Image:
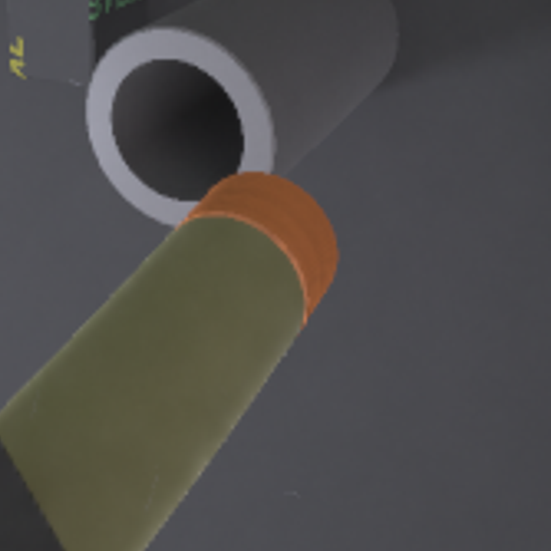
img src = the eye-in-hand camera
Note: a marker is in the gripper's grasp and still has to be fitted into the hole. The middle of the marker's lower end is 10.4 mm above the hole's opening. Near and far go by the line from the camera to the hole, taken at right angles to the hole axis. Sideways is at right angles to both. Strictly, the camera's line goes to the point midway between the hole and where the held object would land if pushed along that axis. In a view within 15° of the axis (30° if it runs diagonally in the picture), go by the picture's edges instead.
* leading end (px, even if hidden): [270, 238]
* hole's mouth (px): [175, 131]
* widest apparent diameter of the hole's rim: 150 px
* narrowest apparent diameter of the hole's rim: 123 px
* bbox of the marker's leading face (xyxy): [209, 175, 332, 297]
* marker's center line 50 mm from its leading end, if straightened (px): [54, 451]
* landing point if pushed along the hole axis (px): [298, 208]
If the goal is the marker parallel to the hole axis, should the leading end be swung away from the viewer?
yes
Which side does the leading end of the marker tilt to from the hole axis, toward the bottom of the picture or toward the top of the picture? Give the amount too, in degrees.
up, 4°
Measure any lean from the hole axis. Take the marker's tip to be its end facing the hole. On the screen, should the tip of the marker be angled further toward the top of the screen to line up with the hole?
No
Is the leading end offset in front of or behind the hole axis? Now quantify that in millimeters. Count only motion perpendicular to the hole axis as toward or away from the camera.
in front, 7.3 mm
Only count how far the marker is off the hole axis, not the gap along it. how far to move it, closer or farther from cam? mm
farther, 7.3 mm
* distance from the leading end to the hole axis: 19.3 mm
